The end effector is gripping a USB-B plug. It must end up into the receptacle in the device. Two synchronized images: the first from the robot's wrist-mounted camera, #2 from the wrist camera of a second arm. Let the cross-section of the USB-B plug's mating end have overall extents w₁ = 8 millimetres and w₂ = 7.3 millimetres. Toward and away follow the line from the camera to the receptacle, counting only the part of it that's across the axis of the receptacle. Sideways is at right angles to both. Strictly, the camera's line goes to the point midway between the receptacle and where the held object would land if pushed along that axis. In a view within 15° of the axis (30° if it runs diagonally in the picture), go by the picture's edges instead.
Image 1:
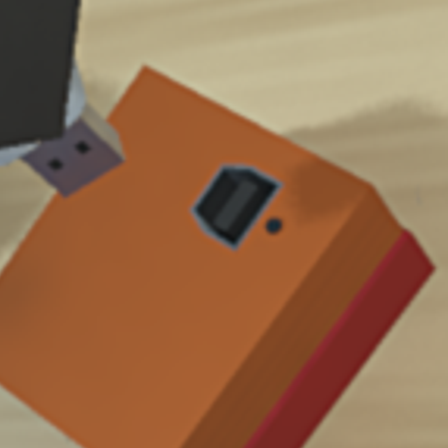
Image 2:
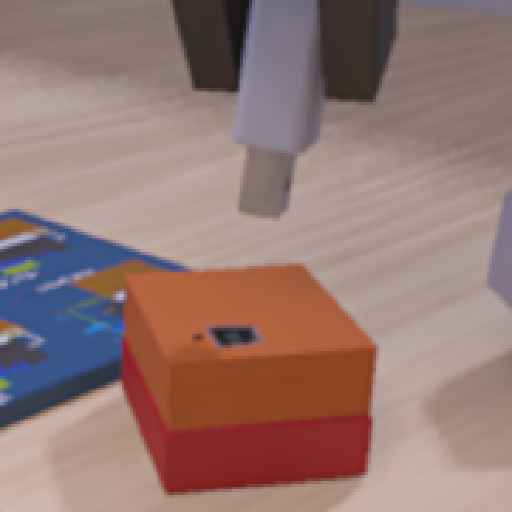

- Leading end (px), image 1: x=89, y=156
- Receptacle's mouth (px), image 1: x=232, y=202
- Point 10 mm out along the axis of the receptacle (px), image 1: x=200, y=165
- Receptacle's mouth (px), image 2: x=235, y=335
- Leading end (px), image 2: x=263, y=211
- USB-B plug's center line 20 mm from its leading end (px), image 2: x=282, y=95
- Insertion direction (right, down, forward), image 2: [0.02, 0.86, 0.50]
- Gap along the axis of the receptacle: 20 mm
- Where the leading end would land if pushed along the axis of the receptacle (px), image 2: x=256, y=318
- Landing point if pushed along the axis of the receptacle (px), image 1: x=163, y=229
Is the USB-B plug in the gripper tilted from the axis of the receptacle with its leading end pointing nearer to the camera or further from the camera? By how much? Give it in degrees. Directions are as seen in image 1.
6.2 degrees nearer
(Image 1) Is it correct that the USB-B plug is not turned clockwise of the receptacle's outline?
No
